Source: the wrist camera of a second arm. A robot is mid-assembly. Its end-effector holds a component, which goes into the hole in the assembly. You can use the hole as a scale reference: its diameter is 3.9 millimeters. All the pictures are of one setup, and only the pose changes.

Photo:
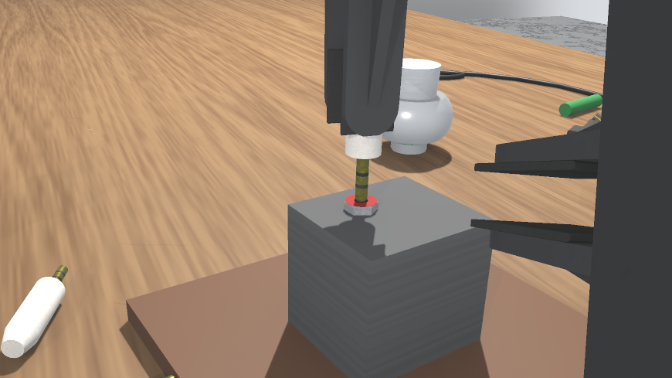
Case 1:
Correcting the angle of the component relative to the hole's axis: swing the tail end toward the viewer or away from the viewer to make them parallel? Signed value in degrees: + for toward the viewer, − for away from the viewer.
0
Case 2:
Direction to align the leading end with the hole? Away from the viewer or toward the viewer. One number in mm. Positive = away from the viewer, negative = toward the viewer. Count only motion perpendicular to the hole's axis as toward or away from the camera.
0.0
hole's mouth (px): (361, 200)
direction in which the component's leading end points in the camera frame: [-0.03, 0.92, 0.39]

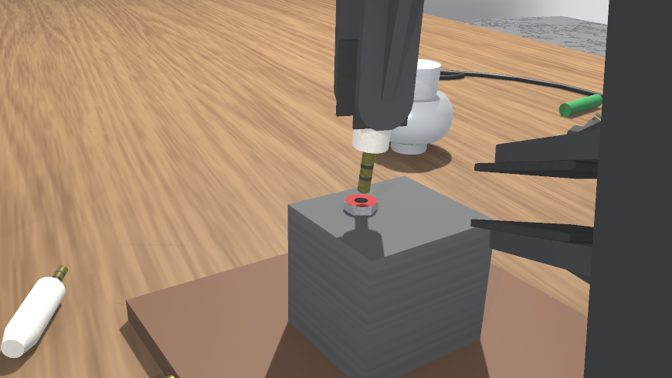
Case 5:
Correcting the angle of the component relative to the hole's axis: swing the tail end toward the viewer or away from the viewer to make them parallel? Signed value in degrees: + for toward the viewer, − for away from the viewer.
-5
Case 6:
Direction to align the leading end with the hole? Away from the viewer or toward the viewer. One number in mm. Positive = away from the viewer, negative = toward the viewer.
1.3
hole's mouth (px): (361, 200)
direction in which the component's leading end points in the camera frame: [-0.12, 0.88, 0.46]
